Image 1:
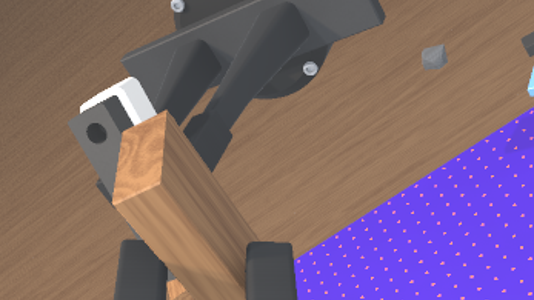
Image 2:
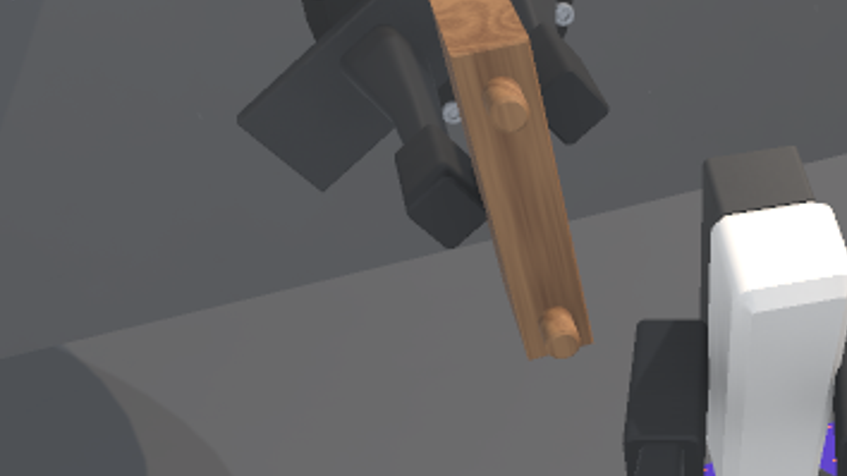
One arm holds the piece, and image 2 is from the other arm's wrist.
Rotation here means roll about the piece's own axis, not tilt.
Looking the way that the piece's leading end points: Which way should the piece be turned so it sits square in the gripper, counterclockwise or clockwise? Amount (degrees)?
Clockwise, 31°
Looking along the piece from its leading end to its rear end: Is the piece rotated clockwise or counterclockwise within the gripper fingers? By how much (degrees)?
Clockwise, 31°
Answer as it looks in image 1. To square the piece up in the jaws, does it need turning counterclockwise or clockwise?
Clockwise
